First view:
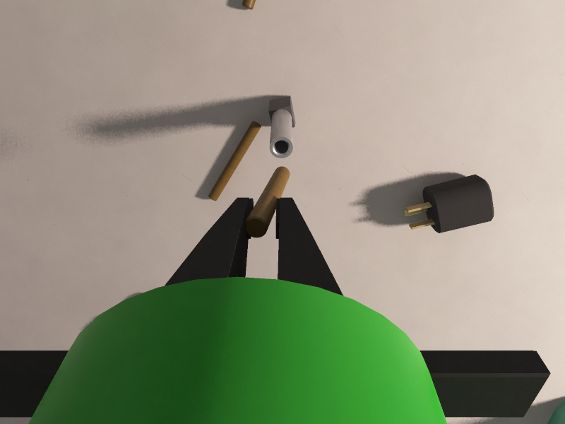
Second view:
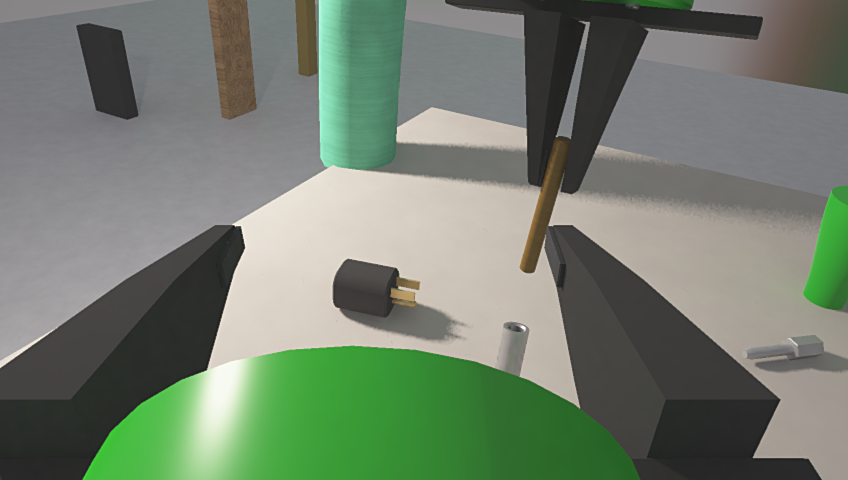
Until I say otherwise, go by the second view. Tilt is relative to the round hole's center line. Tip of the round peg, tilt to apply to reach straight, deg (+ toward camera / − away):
14°
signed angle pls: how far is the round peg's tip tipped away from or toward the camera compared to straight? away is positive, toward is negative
+14°
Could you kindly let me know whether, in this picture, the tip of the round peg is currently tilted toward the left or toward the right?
The tip is tilted toward the left.
